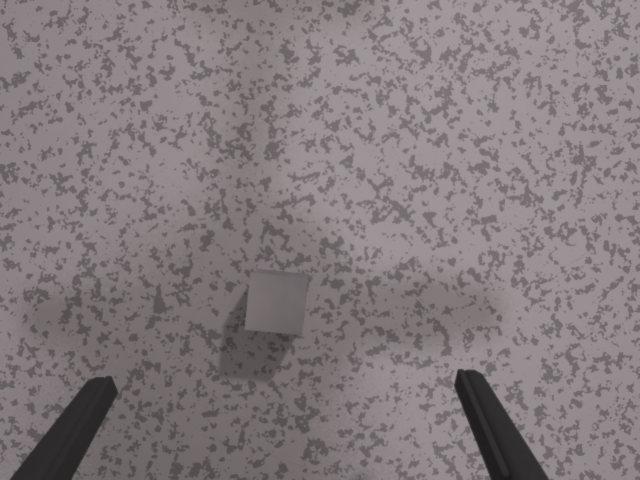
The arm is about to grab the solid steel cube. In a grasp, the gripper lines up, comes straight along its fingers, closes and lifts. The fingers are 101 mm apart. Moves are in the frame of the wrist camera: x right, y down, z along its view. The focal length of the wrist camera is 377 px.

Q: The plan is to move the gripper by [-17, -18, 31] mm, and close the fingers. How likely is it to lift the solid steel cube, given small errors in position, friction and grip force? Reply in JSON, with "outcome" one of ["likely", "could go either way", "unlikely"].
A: {"outcome": "likely"}

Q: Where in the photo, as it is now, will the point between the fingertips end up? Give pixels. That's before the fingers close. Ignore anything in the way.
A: [249, 303]
